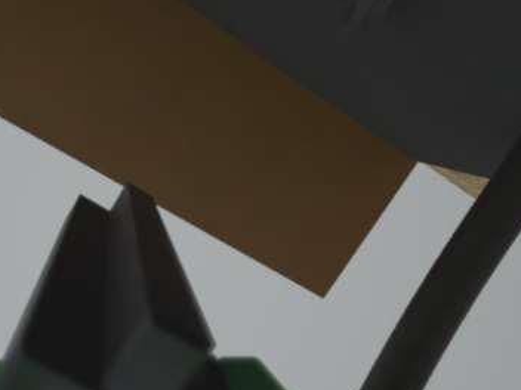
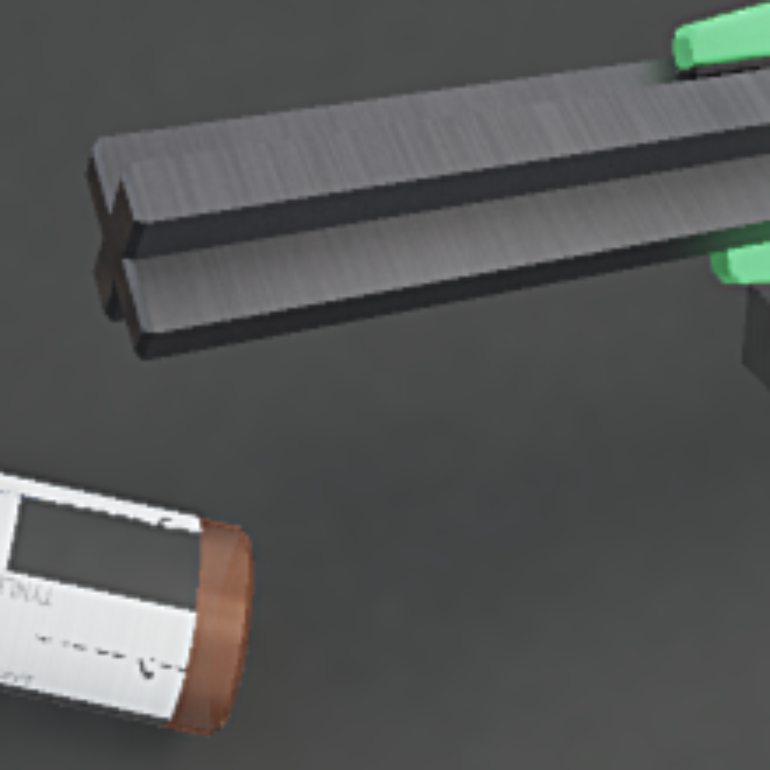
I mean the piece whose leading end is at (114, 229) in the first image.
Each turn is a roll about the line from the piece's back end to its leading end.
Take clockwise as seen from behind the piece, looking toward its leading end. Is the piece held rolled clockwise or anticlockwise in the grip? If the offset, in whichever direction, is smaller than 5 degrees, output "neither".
Clockwise
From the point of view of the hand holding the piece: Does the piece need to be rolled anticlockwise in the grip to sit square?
Yes
